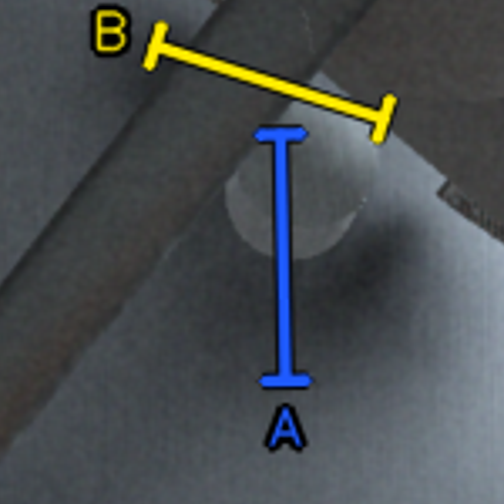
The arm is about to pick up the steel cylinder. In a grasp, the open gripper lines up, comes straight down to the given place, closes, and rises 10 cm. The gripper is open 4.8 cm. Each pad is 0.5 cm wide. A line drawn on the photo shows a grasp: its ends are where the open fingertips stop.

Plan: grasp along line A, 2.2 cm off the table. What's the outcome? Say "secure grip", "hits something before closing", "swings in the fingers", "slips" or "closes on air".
hits something before closing
